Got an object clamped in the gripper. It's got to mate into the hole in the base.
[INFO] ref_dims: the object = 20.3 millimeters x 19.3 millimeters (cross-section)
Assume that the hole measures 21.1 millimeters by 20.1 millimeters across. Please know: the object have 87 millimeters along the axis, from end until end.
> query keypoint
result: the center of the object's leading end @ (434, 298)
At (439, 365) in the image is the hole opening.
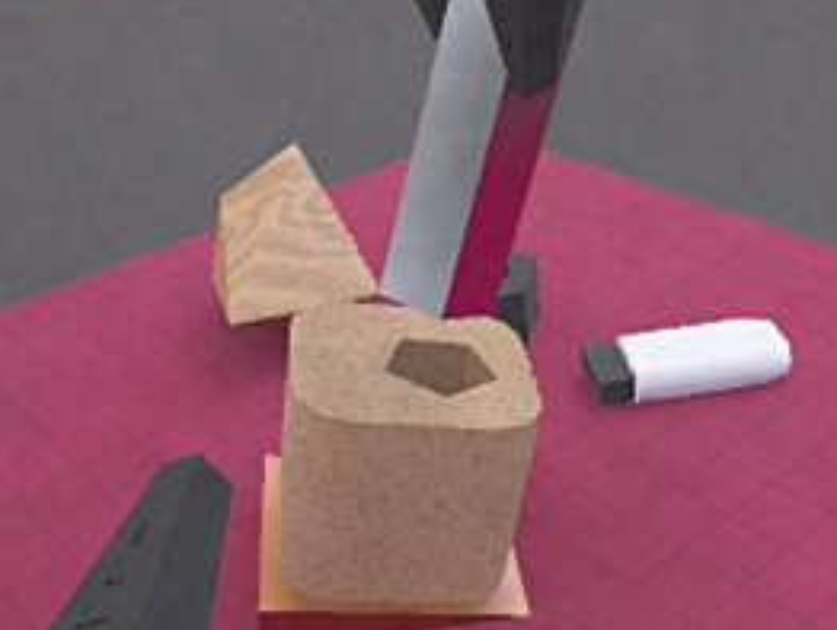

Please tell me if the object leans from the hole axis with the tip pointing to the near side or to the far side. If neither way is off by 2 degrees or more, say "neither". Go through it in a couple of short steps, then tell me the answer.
If it were straight, the object would be seen about 64° from end-on
It's seen about 71° from end-on
Its tail end leans 71 - 64 = 7° to the far side, so its tip points to the near side
Answer: near side
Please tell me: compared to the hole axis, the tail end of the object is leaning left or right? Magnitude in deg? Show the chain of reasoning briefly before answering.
Tip at (434, 298)
30 mm back along its center line: (478, 130)
If it were straight, that would be at (460, 132)
The difference has a component of 18.5 px right
At about 6.15 px/mm, that's 18.5 / 6.15 = 3.0 mm
Its tail end leans asin(3.0 / 30) = 6° that way, so its tip points left
Answer: right, 6 degrees
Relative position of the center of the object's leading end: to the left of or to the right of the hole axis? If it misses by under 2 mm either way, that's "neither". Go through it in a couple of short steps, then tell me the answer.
Tip at (434, 298), hole at (439, 365)
Gap along the axis ≈ 13.5 mm
Pushed straight in, it lands at (424, 364)
Its miss has a component of 15.2 px left
Scale that way ≈ 5.48 px/mm
Offset = 15.2 / 5.48 = 2.8 mm
Answer: left
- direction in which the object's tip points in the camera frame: [-0.27, 0.87, 0.42]
